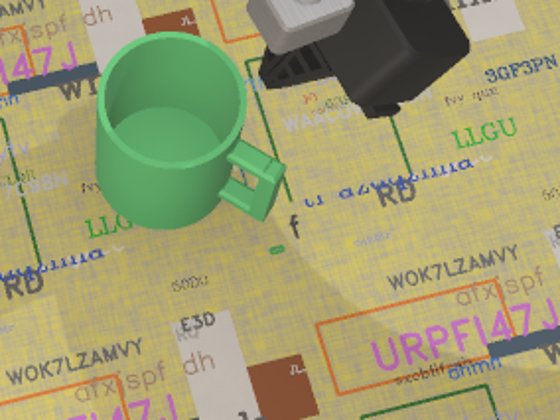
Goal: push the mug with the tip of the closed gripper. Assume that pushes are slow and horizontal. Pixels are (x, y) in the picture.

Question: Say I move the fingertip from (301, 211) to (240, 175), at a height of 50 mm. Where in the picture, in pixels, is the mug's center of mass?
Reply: (176, 144)

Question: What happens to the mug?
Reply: It slides along with almost no turn.
